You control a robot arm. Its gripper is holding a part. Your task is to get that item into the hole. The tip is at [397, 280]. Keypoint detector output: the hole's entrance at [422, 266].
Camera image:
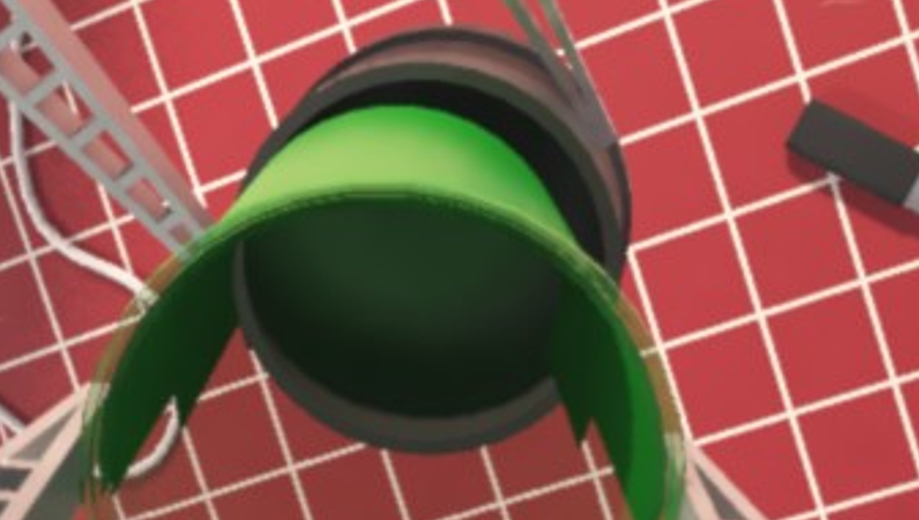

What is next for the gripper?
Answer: Tilt the part's tail end 6° left, pivoting on its tip. Shift the part 0.0023 m right. Then push it straight in.
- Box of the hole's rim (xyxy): [243, 79, 604, 439]
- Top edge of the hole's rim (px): [423, 79]
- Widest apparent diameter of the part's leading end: 341 px
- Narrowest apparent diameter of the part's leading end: 332 px
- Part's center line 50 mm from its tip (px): [387, 400]

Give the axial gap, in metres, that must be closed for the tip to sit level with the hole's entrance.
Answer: Hard to tell from nearly end-on: roughly 0.0000 to 0.0130 m. A side view would help.
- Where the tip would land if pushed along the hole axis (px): [405, 264]
